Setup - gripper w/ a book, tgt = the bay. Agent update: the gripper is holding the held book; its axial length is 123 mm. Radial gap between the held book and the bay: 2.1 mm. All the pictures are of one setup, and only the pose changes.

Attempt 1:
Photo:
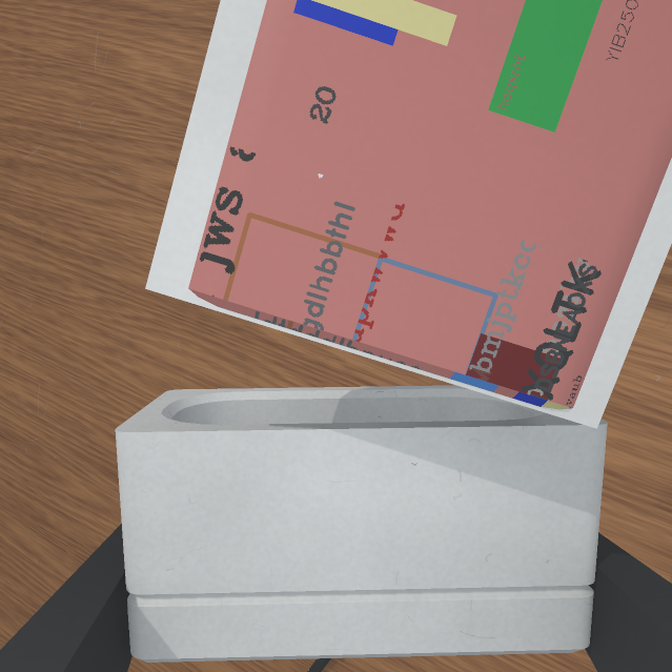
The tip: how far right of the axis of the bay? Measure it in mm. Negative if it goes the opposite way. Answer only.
3
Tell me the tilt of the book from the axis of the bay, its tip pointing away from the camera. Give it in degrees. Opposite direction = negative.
-2

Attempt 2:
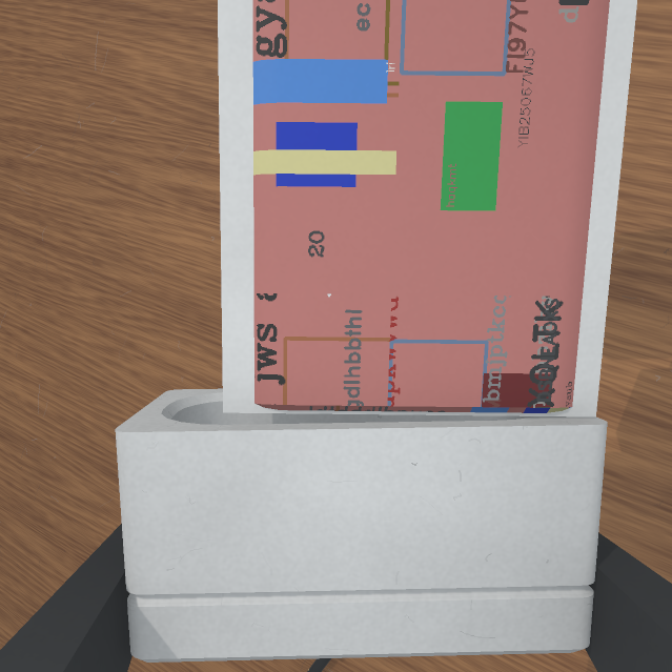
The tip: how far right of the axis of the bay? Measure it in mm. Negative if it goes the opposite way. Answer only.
8

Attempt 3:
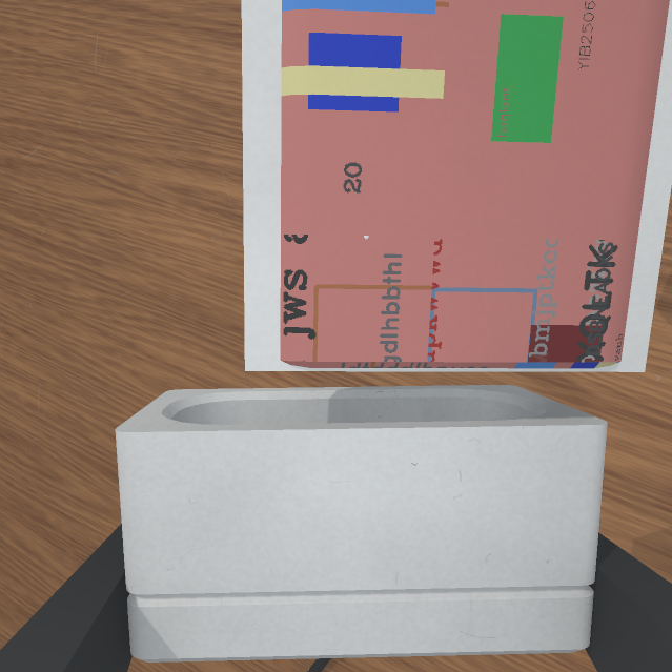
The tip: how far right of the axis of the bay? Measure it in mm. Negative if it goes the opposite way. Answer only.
13
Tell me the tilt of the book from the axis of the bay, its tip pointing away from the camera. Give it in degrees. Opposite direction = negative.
2
